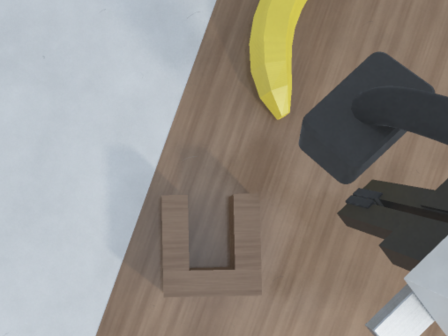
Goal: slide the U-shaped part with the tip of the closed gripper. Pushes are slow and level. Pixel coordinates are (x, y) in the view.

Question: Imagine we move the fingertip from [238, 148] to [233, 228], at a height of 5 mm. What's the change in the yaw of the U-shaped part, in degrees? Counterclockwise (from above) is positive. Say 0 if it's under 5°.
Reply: -24
